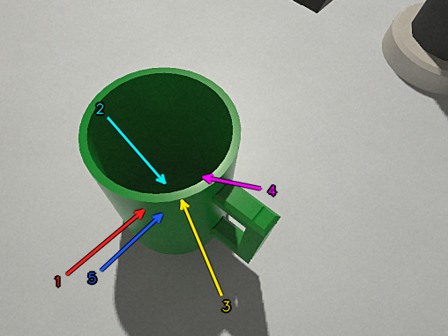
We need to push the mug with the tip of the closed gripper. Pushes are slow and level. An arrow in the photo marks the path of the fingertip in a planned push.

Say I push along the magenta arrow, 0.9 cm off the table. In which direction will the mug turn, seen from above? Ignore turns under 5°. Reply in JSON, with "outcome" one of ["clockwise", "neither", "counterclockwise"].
{"outcome": "counterclockwise"}
